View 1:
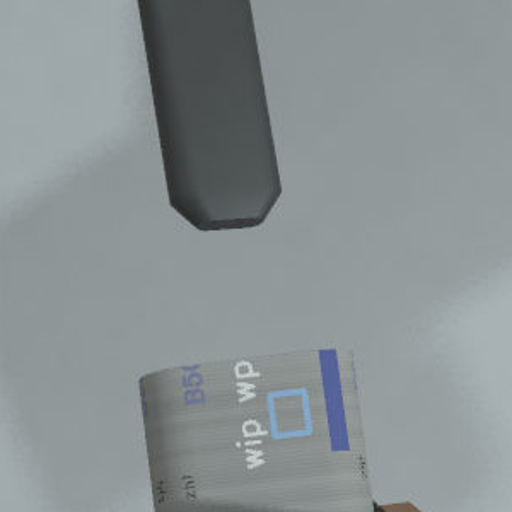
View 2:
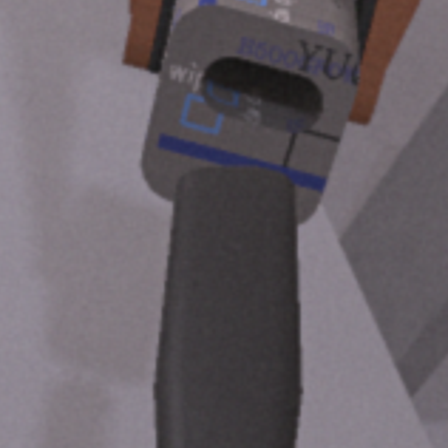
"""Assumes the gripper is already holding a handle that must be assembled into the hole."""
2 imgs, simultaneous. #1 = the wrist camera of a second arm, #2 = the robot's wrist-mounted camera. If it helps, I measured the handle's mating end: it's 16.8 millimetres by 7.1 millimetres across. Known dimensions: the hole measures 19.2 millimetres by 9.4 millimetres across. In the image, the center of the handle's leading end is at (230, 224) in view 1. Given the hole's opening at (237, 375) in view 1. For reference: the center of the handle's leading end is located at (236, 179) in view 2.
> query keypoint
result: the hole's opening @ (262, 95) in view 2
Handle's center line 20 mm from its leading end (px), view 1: (209, 92)
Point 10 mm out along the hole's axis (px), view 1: (228, 305)
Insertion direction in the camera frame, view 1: [0.12, 0.99, -0.07]
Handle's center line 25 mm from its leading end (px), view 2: (232, 269)
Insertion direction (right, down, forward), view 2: [0.04, -0.61, 0.79]
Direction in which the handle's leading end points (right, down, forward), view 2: [0.01, -0.63, 0.78]
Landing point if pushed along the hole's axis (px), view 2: (242, 115)
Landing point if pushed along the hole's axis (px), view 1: (250, 378)
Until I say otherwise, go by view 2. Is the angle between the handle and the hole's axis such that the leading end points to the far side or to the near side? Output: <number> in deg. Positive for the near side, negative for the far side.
2
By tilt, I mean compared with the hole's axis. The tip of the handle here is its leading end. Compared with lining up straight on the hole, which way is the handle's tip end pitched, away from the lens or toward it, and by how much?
Toward the lens, 2°
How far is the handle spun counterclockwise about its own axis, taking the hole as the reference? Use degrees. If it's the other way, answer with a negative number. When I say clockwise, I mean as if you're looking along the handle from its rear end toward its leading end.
14
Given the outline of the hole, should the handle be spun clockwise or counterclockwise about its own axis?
Clockwise
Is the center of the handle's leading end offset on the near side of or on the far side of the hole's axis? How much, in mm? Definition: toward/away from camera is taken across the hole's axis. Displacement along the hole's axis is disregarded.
4 mm to the far side
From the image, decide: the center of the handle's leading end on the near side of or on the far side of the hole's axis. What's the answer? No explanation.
Far side
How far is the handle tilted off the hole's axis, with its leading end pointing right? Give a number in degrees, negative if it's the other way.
-2
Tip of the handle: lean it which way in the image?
Right
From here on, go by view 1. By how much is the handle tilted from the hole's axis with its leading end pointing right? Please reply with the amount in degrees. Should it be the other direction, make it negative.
2
